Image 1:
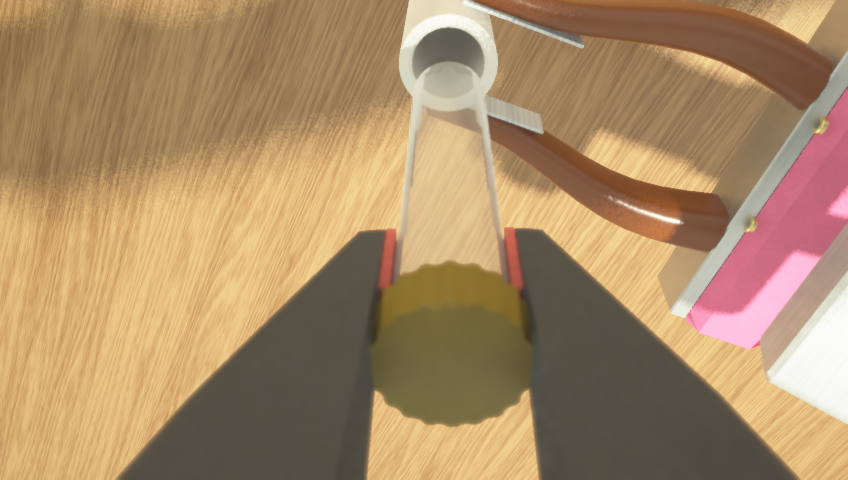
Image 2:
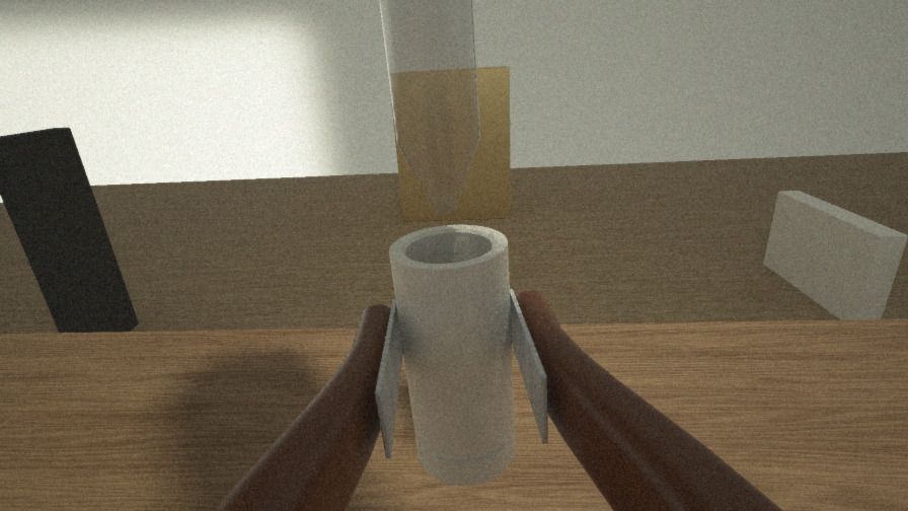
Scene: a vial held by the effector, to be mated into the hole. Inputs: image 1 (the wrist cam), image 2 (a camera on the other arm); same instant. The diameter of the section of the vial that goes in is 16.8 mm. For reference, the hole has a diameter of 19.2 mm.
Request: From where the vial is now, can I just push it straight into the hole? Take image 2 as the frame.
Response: Yes. It's lined up and straight, so guide it straight in.
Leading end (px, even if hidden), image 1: (448, 74)
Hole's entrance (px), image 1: (448, 64)
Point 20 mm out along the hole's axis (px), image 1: (448, 92)
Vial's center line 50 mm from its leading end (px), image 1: (449, 162)
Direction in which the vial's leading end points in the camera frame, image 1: [0.03, -0.54, 0.84]
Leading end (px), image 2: (445, 210)
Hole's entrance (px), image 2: (448, 244)
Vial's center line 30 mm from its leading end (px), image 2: (431, 58)
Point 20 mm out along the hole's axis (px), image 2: (439, 152)
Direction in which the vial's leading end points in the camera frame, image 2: [0.08, 0.92, 0.38]
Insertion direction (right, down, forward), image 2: [0.08, 0.92, 0.38]
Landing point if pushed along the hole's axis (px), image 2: (448, 244)
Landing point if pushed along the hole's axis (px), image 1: (448, 64)
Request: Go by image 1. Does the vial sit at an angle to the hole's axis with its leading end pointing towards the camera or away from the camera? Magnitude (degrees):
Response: 0°
